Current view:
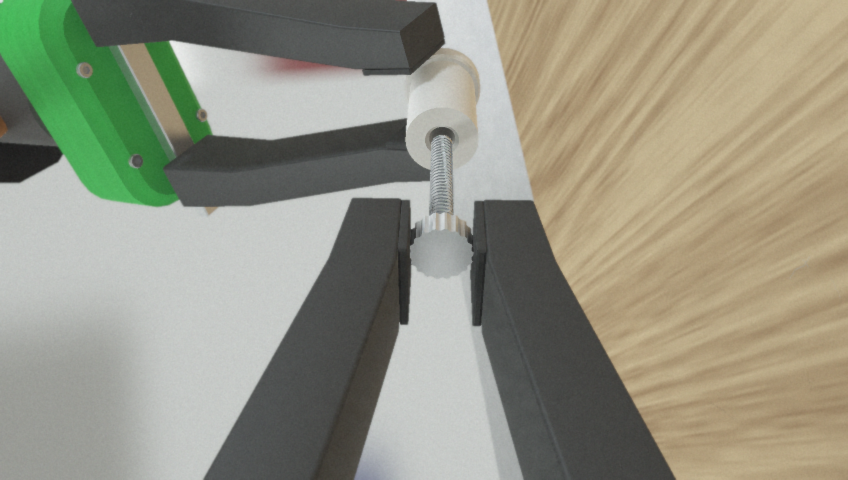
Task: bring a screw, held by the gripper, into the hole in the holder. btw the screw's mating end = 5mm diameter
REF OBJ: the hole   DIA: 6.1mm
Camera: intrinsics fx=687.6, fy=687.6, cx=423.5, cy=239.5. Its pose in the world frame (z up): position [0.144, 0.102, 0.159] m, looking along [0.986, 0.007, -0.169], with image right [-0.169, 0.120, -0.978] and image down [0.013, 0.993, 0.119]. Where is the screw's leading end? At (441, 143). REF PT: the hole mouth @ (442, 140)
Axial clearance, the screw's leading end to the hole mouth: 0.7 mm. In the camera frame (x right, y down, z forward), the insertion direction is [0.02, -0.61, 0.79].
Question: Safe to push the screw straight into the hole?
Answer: Yes. It's lined up and straight, so slide it straight in.
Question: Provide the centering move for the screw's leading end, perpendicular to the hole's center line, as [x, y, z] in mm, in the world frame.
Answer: [-0.3, -0.3, 0.0]
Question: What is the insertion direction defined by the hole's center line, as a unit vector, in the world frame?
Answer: [0.77, -0.60, -0.23]
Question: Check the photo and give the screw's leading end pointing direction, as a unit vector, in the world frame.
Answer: [0.76, -0.61, -0.23]
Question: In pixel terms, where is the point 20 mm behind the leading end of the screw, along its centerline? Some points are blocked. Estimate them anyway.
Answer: (441, 193)
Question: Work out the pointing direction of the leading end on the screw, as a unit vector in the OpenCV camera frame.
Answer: [0.02, -0.62, 0.78]
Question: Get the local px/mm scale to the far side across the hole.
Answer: 3.8
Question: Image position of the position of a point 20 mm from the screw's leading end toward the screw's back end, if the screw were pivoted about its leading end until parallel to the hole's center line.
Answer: (441, 192)
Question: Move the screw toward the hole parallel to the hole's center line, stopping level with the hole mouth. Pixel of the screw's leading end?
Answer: (441, 142)
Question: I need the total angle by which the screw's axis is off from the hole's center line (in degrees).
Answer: 0.7
